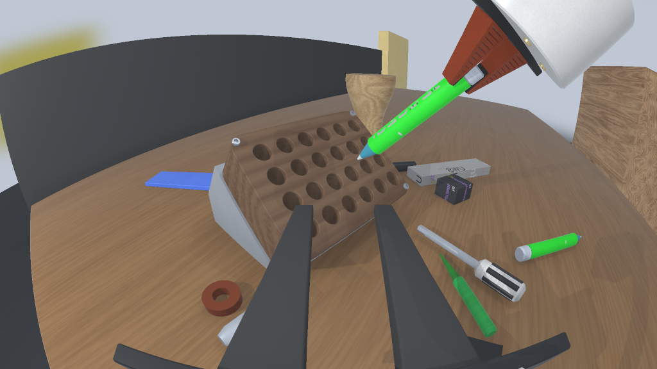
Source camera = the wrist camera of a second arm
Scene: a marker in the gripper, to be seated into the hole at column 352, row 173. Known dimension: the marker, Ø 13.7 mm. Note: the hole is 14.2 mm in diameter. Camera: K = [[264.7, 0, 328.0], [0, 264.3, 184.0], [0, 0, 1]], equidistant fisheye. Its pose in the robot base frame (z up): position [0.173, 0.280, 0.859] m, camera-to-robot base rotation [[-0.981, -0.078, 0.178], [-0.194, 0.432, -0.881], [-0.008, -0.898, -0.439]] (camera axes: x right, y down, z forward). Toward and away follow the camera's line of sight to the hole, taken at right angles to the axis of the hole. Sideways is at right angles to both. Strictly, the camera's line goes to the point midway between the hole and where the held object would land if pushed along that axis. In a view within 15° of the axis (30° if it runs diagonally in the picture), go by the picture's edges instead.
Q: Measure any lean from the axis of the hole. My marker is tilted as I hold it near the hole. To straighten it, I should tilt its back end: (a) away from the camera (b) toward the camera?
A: b

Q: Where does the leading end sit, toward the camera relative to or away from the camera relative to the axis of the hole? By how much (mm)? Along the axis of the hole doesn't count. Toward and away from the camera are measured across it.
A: Toward, 7 mm

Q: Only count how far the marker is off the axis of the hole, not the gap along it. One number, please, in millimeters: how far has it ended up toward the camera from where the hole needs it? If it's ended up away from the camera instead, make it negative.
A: +7 mm

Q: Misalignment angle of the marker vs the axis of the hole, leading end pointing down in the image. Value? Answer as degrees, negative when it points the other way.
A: -6

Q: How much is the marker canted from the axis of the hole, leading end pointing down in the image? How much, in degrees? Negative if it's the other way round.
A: -6

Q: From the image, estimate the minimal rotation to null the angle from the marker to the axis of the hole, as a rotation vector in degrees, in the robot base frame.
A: [-2, 6, -4]

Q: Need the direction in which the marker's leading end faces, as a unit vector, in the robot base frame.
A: [0.66, -0.28, -0.70]

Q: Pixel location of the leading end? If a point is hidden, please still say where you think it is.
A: (357, 159)

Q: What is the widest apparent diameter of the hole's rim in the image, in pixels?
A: 17 px

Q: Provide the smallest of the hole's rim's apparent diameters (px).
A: 11 px

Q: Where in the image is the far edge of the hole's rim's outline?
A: (356, 169)

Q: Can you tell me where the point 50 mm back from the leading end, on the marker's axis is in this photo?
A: (407, 120)

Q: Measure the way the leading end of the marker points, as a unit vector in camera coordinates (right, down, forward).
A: [-0.59, 0.45, 0.67]

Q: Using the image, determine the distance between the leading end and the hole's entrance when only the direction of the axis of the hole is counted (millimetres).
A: 20 mm

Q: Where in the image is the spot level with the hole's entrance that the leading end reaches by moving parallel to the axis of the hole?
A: (344, 172)

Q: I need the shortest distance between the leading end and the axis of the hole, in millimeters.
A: 8 mm
